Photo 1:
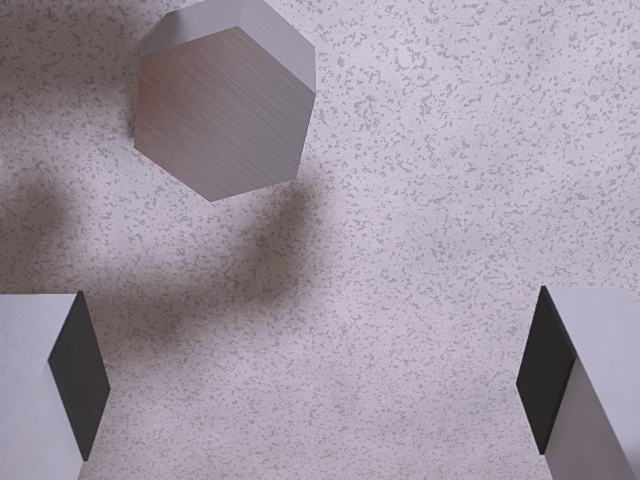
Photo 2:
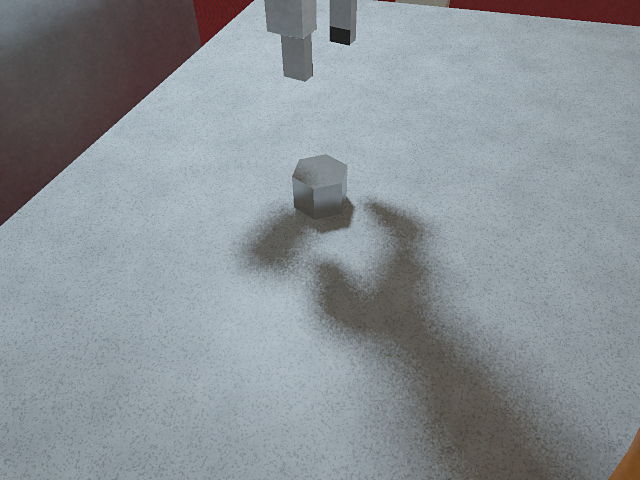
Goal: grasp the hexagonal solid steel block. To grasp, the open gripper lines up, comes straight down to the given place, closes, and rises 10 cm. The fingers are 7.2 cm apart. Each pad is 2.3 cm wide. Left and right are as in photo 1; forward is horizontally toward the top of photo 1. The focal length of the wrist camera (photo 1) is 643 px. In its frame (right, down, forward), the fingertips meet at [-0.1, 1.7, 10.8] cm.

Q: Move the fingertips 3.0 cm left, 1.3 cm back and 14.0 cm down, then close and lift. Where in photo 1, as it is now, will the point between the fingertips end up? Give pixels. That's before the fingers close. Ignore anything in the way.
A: [226, 87]

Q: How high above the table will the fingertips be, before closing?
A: 1.4 cm

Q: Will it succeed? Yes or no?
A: Yes

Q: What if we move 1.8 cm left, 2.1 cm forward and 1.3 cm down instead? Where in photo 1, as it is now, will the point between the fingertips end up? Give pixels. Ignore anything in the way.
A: [203, 192]

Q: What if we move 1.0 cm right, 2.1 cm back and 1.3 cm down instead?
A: [360, 368]

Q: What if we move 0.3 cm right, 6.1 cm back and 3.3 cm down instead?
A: [326, 415]

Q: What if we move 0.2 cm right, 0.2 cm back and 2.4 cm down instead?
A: [323, 260]

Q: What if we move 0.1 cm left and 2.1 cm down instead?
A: [309, 261]

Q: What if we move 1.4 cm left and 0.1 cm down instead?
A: [228, 338]
